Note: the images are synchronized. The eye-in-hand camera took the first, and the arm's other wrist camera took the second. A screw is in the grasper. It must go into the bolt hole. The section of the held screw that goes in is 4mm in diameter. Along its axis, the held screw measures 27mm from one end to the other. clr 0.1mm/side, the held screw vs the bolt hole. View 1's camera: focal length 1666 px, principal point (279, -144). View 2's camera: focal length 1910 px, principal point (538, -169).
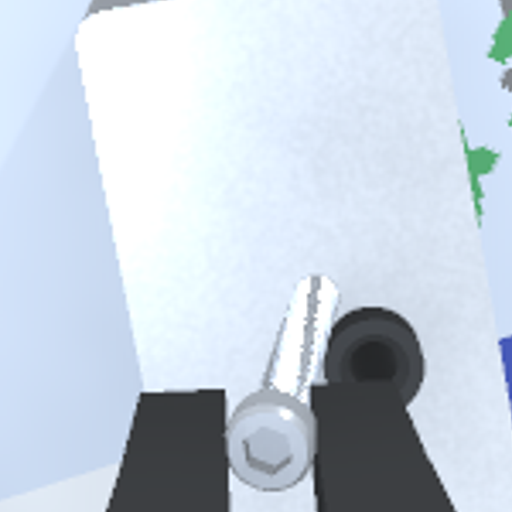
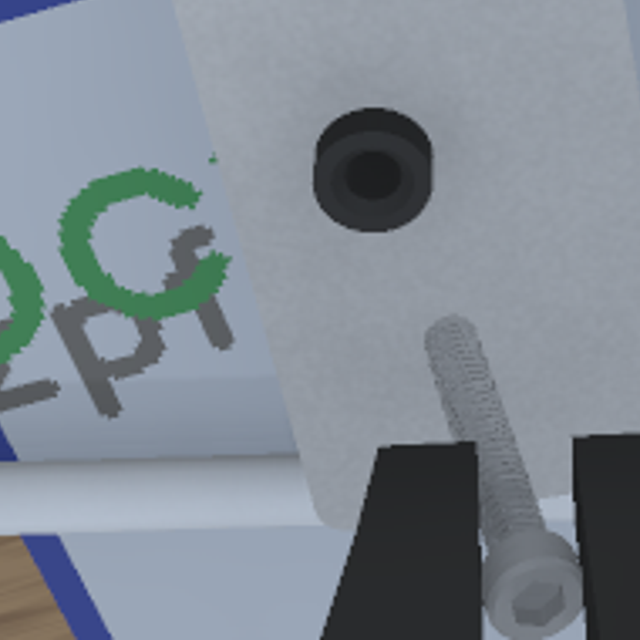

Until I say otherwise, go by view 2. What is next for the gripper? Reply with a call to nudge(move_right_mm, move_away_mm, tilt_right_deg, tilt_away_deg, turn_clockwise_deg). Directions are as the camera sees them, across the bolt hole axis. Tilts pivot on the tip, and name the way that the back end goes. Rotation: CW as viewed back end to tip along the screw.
nudge(-5.8, -8.7, -11, 3, 0)
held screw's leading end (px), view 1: (316, 296)
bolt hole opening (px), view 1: (374, 368)
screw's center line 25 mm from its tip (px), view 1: (272, 435)
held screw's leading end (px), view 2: (449, 337)
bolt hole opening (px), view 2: (372, 182)
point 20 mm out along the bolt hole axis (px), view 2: (364, 360)
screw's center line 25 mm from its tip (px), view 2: (529, 578)
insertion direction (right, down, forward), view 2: [-0.05, -0.40, 0.92]
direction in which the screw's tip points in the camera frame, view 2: [-0.24, -0.34, 0.91]
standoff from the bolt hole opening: 6.6 mm
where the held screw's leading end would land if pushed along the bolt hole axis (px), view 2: (448, 280)
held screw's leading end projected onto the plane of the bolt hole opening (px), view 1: (311, 270)
